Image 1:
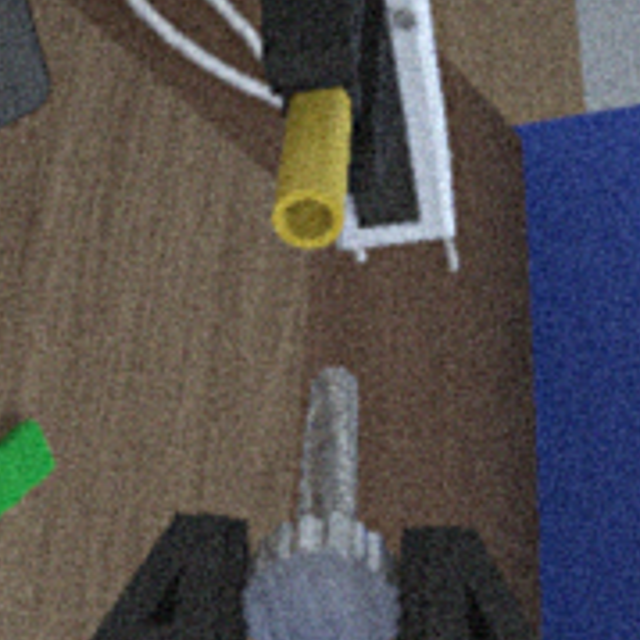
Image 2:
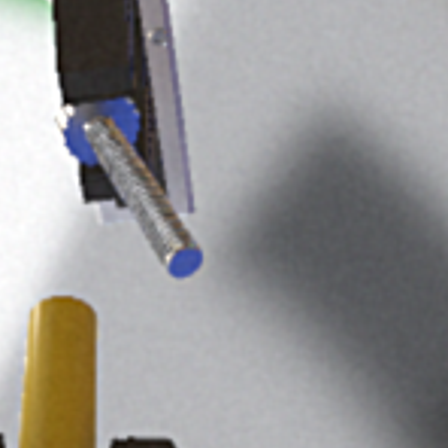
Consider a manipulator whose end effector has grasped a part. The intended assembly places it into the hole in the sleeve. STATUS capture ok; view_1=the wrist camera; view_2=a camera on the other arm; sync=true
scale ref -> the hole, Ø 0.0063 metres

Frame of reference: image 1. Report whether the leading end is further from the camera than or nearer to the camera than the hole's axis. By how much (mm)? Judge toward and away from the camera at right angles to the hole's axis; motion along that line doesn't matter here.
16.1 mm further
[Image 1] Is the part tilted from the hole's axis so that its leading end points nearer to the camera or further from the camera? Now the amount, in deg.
18° further
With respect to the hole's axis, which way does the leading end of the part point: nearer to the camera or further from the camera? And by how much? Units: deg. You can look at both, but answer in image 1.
18° further
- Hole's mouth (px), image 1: x=308, y=219
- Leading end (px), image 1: x=334, y=387
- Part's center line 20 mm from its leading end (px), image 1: x=329, y=473
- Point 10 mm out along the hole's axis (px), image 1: x=303, y=270
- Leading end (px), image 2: x=185, y=263
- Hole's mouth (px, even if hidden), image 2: x=63, y=320
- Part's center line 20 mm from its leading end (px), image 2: x=137, y=186
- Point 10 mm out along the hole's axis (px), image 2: x=65, y=267
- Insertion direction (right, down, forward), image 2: [-0.01, 0.70, -0.72]
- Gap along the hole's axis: 12.8 mm
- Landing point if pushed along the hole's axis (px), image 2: x=192, y=329
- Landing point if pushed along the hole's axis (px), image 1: x=337, y=319
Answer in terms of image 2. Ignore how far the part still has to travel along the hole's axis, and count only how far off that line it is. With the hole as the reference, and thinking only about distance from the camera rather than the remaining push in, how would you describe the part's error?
Further from the camera than the target
